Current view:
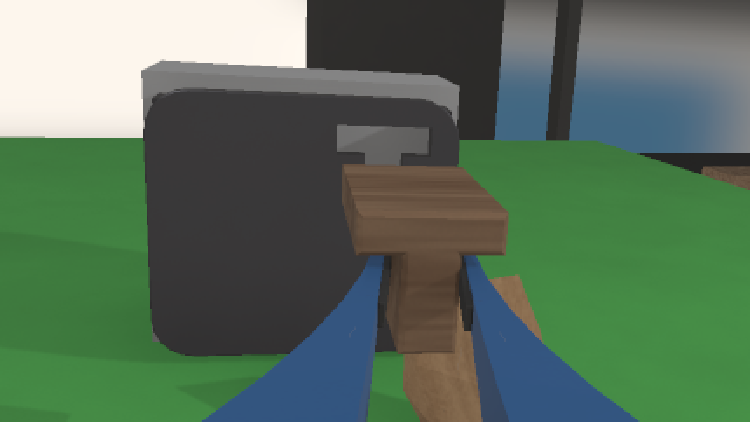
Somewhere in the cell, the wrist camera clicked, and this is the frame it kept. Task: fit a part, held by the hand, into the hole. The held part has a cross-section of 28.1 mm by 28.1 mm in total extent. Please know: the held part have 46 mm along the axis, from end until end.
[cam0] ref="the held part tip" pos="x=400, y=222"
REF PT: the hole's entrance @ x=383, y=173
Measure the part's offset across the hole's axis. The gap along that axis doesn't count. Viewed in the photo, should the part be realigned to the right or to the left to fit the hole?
Right

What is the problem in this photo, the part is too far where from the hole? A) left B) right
A

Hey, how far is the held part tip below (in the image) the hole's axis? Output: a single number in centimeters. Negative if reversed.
0.0

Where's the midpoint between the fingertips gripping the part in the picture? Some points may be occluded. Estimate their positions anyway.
x=423, y=258

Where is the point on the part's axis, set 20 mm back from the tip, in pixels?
x=411, y=246

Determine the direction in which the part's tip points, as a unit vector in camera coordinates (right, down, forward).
[-0.22, -0.28, 0.94]

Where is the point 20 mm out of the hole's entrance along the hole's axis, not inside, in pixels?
x=391, y=187

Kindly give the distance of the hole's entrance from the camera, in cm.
25.3 cm

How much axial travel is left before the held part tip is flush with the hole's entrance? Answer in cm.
Can't tell exactly from nearly end-on: probably 5.2 to 7.8 cm. A look from the side would settle it.

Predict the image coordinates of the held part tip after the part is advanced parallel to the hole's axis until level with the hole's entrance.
x=375, y=174

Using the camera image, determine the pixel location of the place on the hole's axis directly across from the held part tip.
x=409, y=221
